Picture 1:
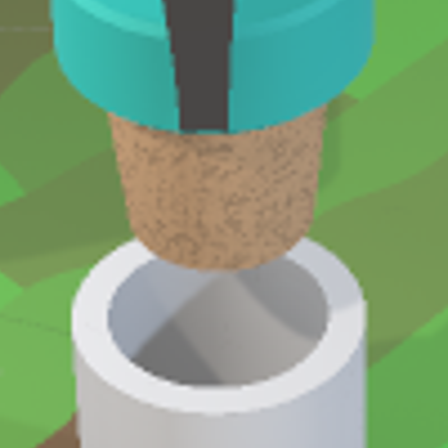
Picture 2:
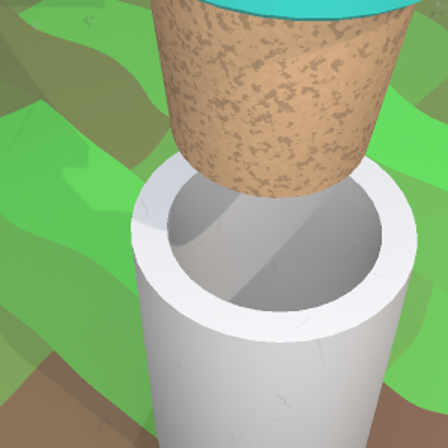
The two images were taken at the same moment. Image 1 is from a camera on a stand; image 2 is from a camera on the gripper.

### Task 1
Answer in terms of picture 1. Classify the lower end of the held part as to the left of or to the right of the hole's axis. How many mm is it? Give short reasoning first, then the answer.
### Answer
Tip at x=221, y=210, hole at x=218, y=314
Gap along the axis ≈ 15.3 mm
Pushed straight in, it lands at x=224, y=307
Its miss has a component of 6.5 px to the right
Scale that way ≈ 8.21 px/mm
Offset = 6.5 / 8.21 = 0.8 mm
Final answer: right, 0.8 mm
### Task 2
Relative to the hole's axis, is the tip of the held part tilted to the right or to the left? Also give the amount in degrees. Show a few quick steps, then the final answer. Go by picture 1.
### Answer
Tip at x=221, y=210
10 mm back along its center line: x=218, y=144
If it were straight, that would be at x=219, y=143
The difference has a component of 0.6 px to the left
At about 8.56 px/mm, that's 0.6 / 8.56 = 0.1 mm
Its tail end leans asin(0.1 / 10) = 1° that way, so its tip points to the right
Final answer: right, 1°
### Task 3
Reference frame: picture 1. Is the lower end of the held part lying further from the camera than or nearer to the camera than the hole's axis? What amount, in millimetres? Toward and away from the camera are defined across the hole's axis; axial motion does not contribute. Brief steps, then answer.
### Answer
Picture 1: tip at x=221, y=210, hole at x=218, y=314
Picture 2: tip at x=271, y=124, hole at x=275, y=226
Let g be the gap along the axis, d the offset away from picture 1's camera, and s the offset to the right in picture 1
s ≈ 0.8 mm
In picture 1 it looks 12.3 mm out along the axis: 0.76 g + 0.65 d = 12.3
In picture 2 it looks -1.2 mm across the axis (right is positive): -0.99 d - 0.12 s = -1.2
Solving: g = 15.2 mm, d = 1.1 mm
Final answer: further, 1.1 mm
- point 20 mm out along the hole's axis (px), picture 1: x=214, y=185
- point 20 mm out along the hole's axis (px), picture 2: x=284, y=95
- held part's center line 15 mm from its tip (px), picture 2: x=280, y=3
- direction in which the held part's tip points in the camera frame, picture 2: [-0.09, 0.50, 0.86]
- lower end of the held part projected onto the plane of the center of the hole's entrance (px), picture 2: x=266, y=221
